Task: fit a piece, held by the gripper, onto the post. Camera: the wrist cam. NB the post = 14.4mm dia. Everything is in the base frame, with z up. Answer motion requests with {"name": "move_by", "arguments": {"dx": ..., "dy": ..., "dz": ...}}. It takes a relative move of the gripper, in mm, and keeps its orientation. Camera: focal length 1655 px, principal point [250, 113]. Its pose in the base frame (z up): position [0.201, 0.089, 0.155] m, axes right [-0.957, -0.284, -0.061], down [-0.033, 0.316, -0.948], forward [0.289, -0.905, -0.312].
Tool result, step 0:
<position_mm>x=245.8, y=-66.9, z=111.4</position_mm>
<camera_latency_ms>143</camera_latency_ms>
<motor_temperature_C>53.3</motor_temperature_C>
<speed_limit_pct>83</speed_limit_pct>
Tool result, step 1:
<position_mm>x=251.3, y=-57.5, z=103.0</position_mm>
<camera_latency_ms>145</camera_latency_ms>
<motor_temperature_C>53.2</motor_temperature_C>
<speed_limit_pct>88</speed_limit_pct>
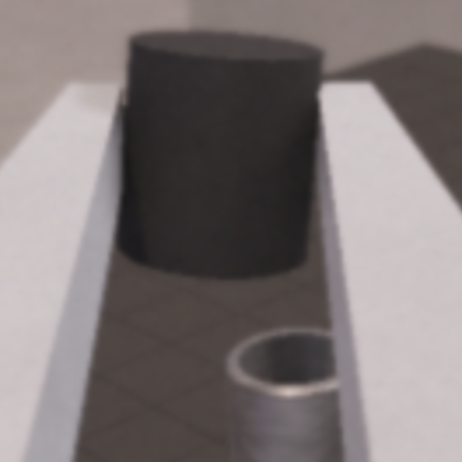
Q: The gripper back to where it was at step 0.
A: {"name": "move_by", "arguments": {"dx": -5.5, "dy": -9.4, "dz": 8.4}}
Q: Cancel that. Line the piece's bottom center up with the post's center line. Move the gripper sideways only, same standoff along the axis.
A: {"name": "move_by", "arguments": {"dx": -6.9, "dy": -3.5, "dz": 0.0}}
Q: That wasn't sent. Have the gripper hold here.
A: {"name": "move_by", "arguments": {"dx": 0.0, "dy": 0.0, "dz": 0.0}}
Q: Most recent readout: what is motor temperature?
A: 53.2 C
